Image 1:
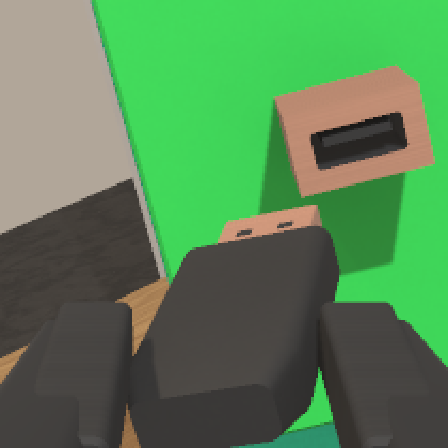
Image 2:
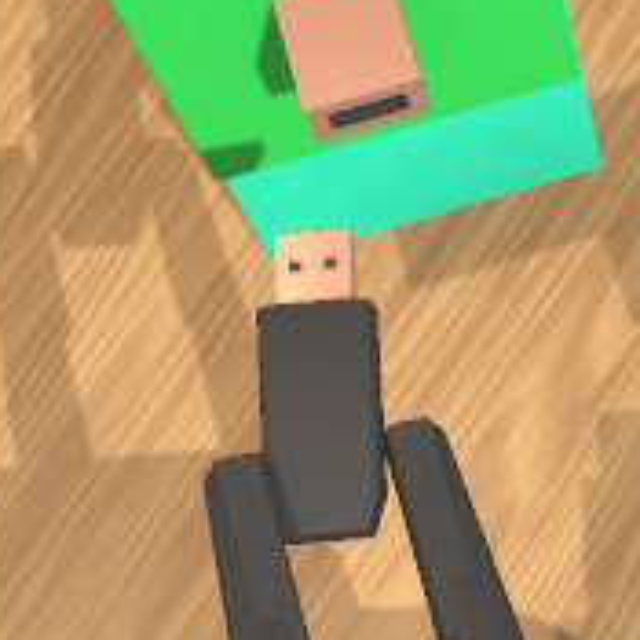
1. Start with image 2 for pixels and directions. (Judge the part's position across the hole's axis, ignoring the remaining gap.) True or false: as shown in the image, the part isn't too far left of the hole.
False
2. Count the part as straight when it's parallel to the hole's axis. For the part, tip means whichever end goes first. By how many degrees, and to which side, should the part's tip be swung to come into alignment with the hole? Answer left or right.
12 degrees, left
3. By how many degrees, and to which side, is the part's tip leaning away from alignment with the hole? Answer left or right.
12 degrees, right
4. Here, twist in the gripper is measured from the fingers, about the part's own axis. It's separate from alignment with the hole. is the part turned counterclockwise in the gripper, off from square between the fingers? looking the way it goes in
yes
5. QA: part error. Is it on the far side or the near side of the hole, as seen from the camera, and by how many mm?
Far side, 6.1 mm
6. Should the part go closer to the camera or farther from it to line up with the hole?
Closer
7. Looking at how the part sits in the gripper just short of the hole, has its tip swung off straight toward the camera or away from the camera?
Its tip has swung 6° toward the camera.
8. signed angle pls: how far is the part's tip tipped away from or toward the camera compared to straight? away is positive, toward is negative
-6°
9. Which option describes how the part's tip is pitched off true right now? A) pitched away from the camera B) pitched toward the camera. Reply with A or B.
B
